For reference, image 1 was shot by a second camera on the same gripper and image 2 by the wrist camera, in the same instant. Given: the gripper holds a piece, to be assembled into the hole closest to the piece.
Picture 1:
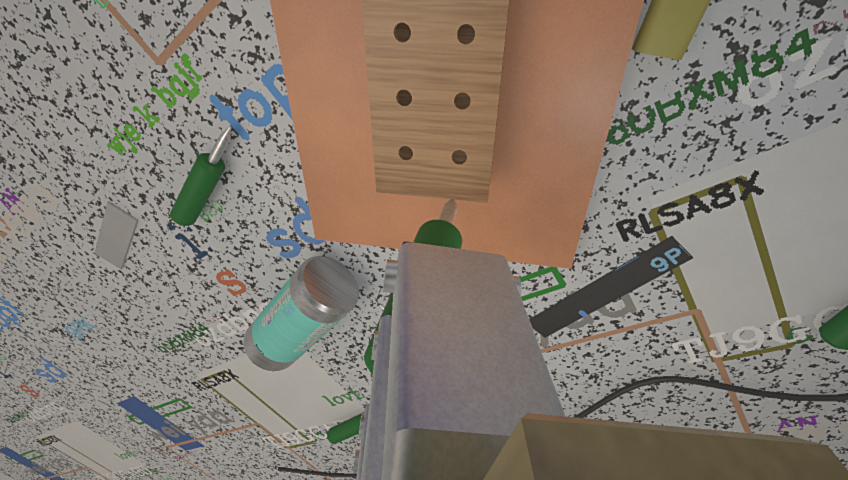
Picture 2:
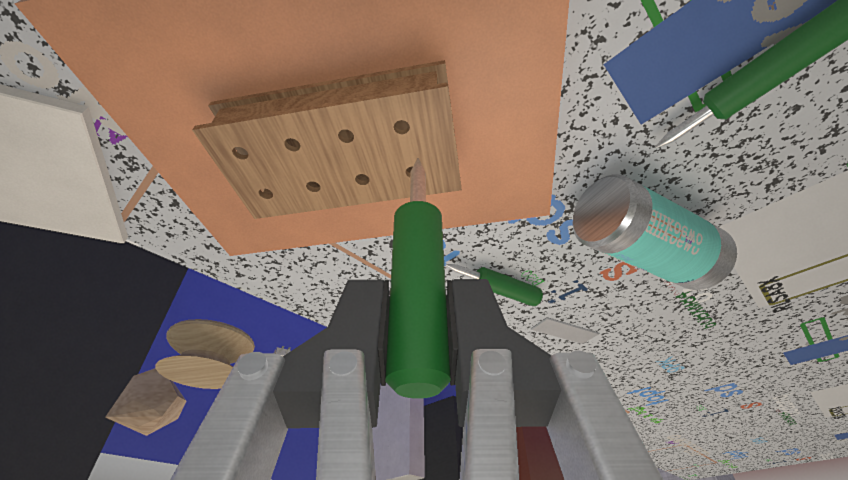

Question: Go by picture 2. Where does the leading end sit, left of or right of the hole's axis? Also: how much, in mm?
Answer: Right, 5.5 mm
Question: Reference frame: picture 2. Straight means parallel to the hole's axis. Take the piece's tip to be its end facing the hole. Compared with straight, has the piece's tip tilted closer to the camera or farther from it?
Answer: Closer to the camera.
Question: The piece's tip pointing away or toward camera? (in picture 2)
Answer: toward
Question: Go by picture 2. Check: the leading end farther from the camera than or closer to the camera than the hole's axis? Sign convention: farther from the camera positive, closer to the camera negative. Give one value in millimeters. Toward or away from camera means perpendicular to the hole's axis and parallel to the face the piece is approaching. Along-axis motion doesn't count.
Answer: -2.0
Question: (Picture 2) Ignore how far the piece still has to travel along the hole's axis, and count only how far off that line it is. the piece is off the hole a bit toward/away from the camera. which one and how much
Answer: toward, 2.0 mm
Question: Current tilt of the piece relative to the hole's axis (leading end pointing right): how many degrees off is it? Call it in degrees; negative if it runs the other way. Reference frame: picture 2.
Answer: 0
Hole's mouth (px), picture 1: [459, 157]
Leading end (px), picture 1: [453, 198]
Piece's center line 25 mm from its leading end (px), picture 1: [439, 239]
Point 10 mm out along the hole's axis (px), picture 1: [455, 168]
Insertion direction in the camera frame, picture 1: [0.19, -0.56, 0.81]
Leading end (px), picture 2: [418, 158]
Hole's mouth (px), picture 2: [401, 127]
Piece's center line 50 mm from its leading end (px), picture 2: [418, 299]
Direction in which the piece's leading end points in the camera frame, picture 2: [-0.01, -0.77, 0.64]
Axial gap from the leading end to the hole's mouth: 20.2 mm
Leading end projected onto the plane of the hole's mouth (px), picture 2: [417, 122]
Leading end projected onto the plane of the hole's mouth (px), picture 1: [460, 172]
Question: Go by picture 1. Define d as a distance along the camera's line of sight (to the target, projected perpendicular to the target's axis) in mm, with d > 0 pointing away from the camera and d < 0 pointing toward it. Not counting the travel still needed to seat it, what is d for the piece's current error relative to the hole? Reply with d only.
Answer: 5.5
